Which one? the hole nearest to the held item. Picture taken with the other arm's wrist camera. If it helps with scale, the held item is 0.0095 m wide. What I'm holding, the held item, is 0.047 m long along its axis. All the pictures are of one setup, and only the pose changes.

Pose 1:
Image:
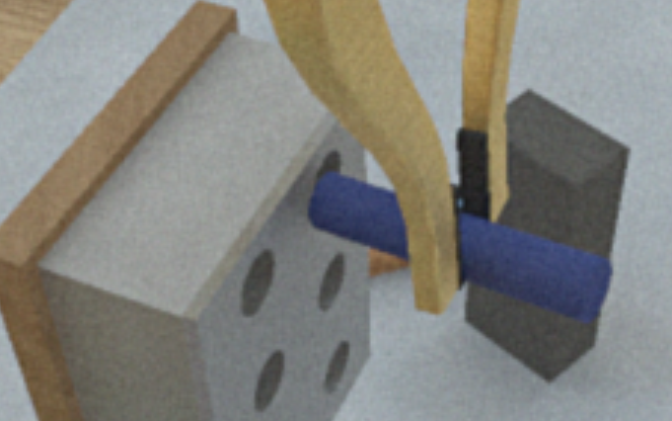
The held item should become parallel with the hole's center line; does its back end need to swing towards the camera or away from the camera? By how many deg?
11 degrees away
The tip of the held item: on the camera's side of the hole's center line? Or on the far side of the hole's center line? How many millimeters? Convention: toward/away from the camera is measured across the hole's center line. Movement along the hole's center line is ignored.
3.5 mm to the camera's side
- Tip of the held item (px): (325, 200)
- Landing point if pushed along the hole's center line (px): (314, 197)
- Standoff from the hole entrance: 2.0 mm

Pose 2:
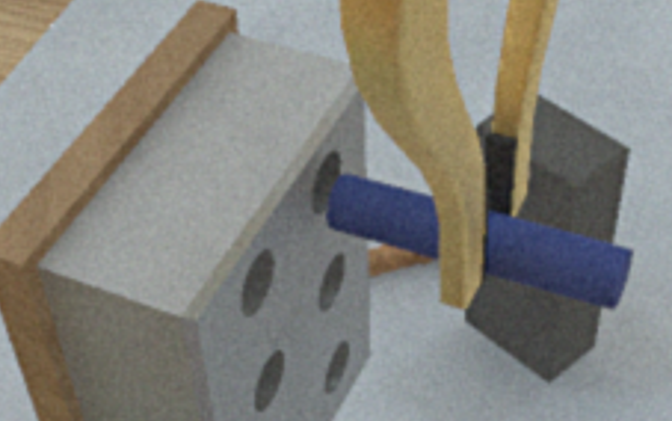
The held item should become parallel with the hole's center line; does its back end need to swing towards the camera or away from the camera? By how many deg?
1 degree away
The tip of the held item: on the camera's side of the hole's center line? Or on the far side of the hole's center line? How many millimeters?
1.2 mm to the far side
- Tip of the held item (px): (338, 201)
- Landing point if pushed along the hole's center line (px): (324, 196)
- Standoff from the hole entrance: 2.5 mm

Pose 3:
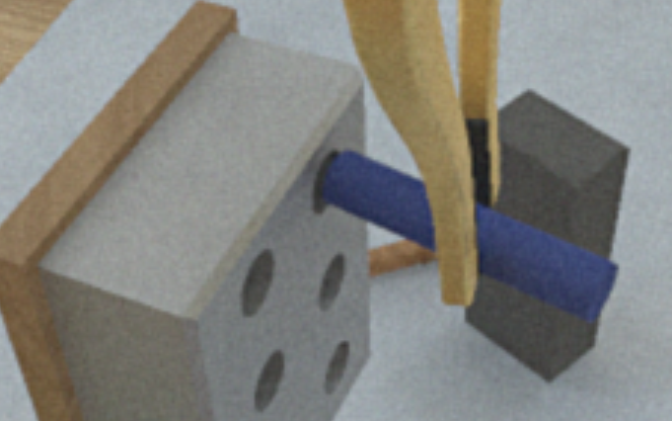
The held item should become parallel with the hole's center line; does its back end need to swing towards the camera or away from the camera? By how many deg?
6 degrees away
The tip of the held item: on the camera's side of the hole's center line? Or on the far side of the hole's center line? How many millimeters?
1.0 mm to the far side
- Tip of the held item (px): (339, 176)
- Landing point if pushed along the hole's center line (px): (331, 174)
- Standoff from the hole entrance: 1.5 mm
